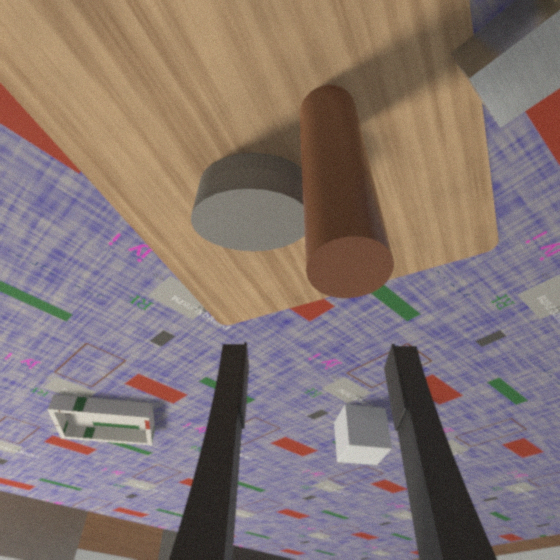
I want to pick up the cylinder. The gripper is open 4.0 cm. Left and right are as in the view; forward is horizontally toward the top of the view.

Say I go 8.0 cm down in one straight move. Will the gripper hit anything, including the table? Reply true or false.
true
